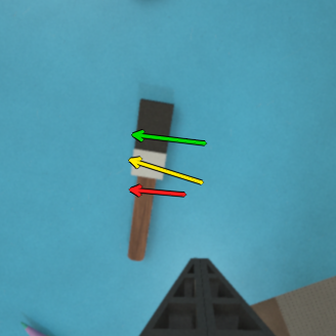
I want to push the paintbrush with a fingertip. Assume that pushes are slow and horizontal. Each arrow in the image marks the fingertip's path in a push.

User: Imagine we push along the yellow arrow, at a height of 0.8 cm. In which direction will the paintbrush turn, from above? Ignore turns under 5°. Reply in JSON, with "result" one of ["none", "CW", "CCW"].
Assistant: {"result": "CCW"}
